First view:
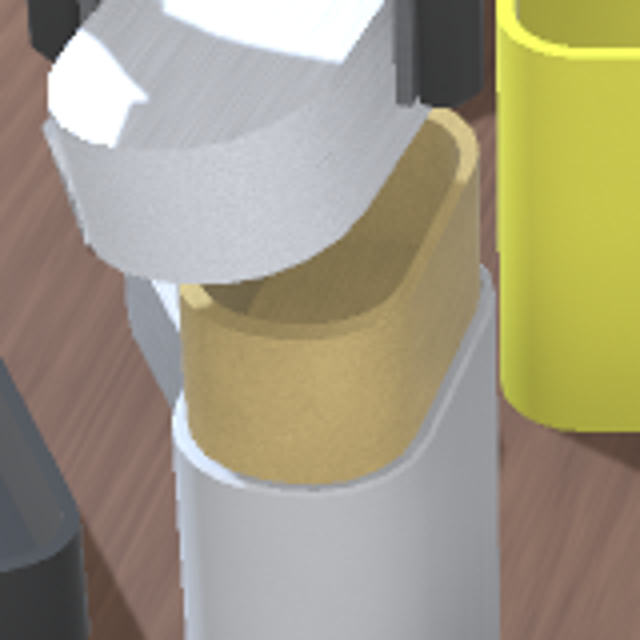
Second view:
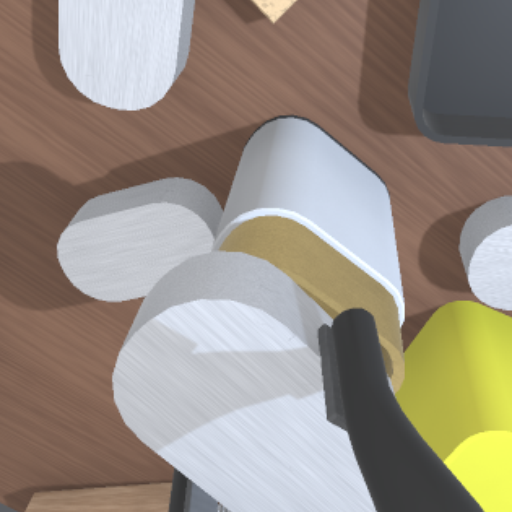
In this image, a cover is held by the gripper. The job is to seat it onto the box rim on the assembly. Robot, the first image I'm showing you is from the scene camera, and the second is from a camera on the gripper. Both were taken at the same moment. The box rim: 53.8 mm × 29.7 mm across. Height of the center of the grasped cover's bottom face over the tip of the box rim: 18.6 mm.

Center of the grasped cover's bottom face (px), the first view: (275, 133)
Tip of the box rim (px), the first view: (329, 210)
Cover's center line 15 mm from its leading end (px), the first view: (250, 33)
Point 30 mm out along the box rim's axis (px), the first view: (321, 11)
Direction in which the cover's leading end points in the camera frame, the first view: [0.27, 0.77, 0.58]
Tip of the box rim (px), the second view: (304, 346)
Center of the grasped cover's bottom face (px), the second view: (269, 370)
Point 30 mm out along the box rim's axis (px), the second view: (296, 444)
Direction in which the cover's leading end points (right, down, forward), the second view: [0.03, -0.40, 0.92]
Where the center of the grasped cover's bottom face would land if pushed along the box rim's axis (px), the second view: (277, 315)
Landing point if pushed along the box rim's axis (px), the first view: (281, 256)

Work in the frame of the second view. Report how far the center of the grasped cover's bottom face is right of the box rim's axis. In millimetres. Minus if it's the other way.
-7.2

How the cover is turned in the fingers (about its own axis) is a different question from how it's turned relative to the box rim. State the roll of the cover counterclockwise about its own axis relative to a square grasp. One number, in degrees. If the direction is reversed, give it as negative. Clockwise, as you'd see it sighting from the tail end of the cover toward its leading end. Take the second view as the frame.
-7

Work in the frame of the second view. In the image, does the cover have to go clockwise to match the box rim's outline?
No.

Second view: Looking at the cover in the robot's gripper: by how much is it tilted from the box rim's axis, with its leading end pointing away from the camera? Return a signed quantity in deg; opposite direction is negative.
9

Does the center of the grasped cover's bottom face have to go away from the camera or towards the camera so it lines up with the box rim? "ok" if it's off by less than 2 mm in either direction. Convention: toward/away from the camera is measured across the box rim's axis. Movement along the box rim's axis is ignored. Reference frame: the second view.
Away

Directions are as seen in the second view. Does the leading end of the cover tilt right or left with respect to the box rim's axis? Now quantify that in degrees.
Left, 3°

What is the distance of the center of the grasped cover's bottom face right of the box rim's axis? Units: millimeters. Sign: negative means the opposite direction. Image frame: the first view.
-6.2

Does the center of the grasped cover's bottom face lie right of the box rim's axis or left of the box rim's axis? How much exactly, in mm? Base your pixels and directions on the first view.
Left, 6.2 mm

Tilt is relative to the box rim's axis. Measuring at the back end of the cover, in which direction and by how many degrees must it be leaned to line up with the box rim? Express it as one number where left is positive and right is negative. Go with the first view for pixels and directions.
-9°

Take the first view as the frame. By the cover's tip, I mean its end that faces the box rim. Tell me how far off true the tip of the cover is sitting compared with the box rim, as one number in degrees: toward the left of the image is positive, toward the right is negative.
-9°
